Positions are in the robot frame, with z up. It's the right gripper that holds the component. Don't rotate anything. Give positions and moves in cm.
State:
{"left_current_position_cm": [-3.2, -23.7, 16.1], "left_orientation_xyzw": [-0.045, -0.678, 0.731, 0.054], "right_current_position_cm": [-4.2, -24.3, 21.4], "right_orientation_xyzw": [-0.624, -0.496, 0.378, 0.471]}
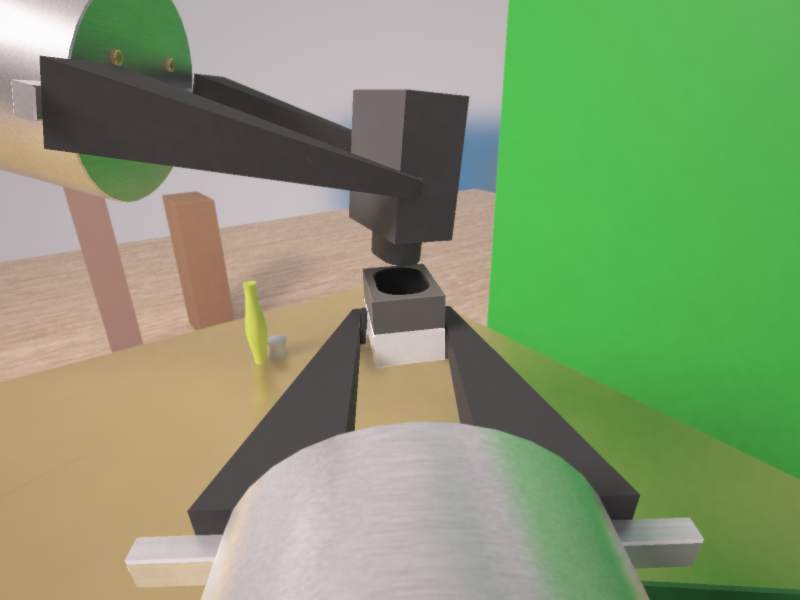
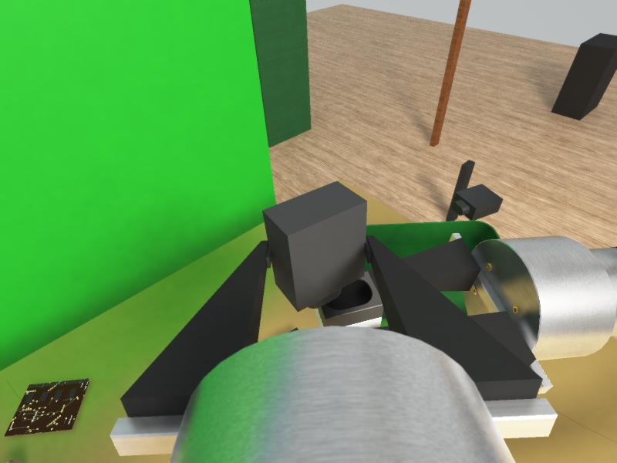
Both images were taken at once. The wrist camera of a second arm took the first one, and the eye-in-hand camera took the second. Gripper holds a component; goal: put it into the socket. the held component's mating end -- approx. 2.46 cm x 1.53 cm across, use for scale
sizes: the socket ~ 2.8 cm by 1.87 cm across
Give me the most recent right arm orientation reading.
[-0.624, -0.496, 0.378, 0.471]
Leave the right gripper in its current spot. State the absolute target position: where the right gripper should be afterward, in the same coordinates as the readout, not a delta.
[-4.2, -24.3, 21.4]
